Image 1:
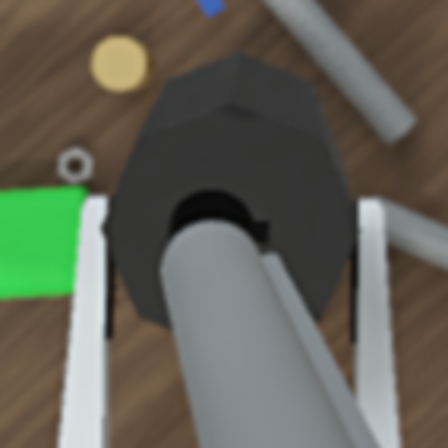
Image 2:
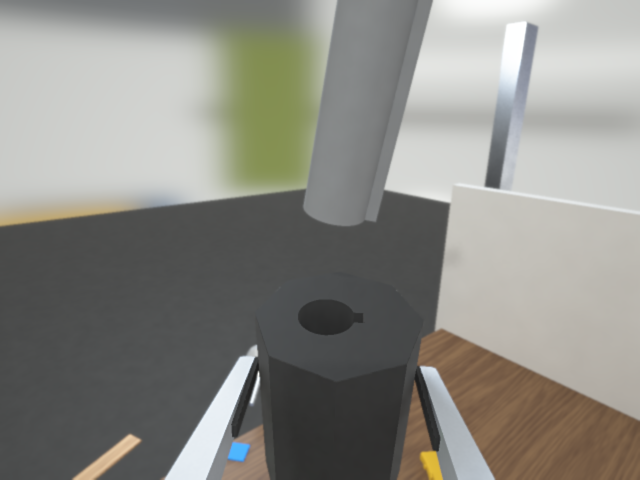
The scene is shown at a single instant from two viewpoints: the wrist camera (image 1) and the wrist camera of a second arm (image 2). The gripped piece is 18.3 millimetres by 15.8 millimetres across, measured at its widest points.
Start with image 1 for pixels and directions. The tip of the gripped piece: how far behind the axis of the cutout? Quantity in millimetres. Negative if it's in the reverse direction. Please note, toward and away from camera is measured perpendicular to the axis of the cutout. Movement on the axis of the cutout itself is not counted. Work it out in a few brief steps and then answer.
Image 1: tip at [211, 269], cutout at [211, 231]
Image 2: tip at [334, 211], cutout at [326, 316]
Let g be the gap along the axis, d the offset away from image 1's camera, and s the offset to the right in image 1
s ≈ 0.9 mm
In image 1 it looks 6.0 mm out along the axis: 0.28 g + 0.96 d - 0.01 s = 6.0
In image 2 it looks 26.0 mm out along the axis: 0.79 g - 0.61 d - 0.11 s = 26.0
Solving: g = 30.9 mm, d = -2.8 mm
Answer: -2.8
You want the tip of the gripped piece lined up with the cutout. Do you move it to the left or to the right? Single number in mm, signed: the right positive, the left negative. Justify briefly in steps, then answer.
Tip at [211, 269], cutout at [211, 231]
Gap along the axis ≈ 31.0 mm
Pushed straight in, it lands at [218, 217]
Its miss has a component of 5.1 px to the right
Scale that way ≈ 5.48 px/mm
Offset = 5.1 / 5.48 = 0.9 mm
Answer: -0.9
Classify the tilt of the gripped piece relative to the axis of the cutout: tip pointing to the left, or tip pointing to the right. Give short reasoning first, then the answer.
Tip at [211, 269]
50 mm back along its center line: [257, 398]
If it were straight, that would be at [192, 398]
The difference has a component of 64.2 px to the right
At about 8.38 px/mm, that's 64.2 / 8.38 = 7.7 mm
Its rear end leans asin(7.7 / 50) = 9° that way, so its tip points to the left
Answer: Left
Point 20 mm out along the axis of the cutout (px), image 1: [206, 264]
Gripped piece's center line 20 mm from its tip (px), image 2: [350, 132]
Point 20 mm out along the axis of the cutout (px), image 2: [327, 254]
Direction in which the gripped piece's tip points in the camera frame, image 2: [-0.16, 0.87, 0.46]
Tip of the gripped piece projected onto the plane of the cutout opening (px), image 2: [331, 310]
